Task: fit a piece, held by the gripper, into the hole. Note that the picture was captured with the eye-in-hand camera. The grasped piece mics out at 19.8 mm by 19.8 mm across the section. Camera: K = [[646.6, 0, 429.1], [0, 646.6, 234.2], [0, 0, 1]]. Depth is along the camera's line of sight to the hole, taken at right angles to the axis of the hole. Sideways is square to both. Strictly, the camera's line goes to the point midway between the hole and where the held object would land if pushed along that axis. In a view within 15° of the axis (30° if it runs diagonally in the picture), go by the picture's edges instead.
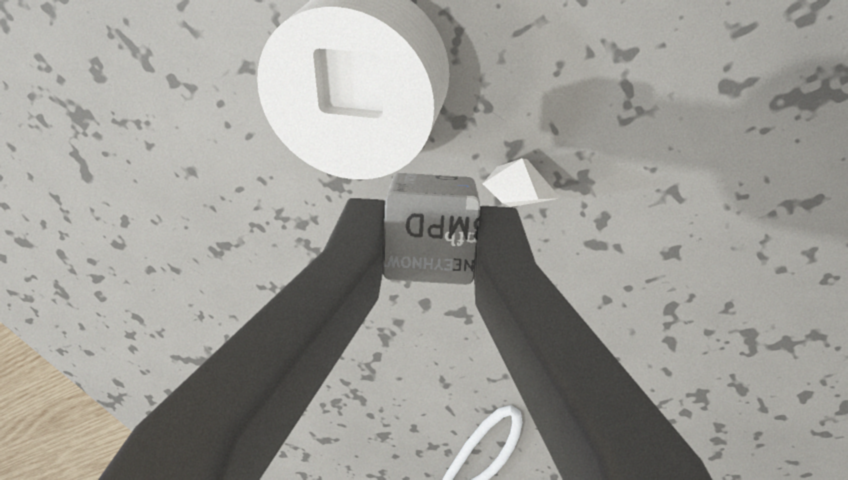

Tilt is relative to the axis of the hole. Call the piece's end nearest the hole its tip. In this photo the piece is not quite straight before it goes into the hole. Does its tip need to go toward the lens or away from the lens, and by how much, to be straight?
Toward the lens, 22°

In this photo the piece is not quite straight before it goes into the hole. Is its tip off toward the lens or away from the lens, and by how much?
Away from the lens, 22°

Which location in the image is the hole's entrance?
[348, 84]

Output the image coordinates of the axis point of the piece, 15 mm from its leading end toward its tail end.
[431, 232]

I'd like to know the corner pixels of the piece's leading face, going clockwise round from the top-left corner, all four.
[392, 172], [476, 176], [469, 255], [389, 251]

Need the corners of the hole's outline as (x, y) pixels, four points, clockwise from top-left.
[312, 47], [380, 53], [383, 119], [318, 112]

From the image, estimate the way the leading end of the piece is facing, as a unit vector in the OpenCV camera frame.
[0.02, -0.29, 0.96]

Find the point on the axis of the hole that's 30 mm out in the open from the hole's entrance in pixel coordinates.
[314, 128]

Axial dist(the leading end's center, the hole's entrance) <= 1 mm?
no

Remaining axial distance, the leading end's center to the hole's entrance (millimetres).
50.1 mm

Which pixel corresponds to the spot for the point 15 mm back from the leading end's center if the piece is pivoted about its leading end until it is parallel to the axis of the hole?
[418, 251]

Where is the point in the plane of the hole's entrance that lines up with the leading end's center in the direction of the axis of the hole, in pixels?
[465, 123]
